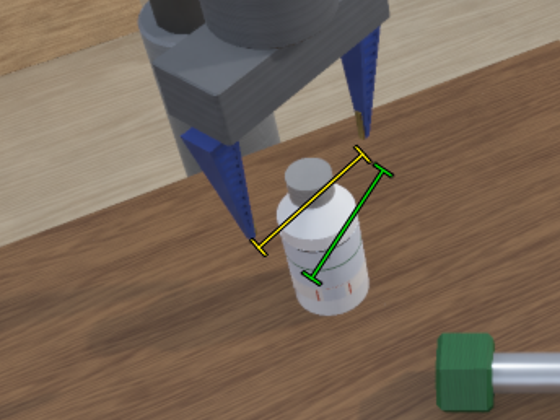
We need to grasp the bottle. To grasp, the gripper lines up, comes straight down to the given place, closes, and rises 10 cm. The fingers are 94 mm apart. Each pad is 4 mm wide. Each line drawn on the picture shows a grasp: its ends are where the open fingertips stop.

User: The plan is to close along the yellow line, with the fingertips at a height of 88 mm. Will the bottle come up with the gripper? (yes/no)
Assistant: yes
